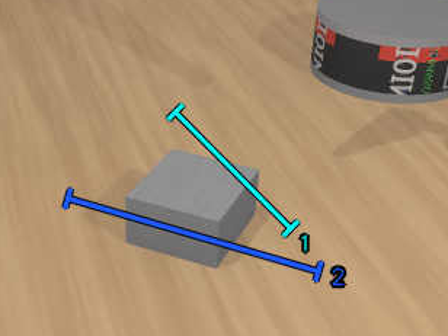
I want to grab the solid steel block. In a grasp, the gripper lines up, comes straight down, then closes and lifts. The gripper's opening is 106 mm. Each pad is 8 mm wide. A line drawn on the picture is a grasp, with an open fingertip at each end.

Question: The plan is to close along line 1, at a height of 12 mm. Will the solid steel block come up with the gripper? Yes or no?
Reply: No
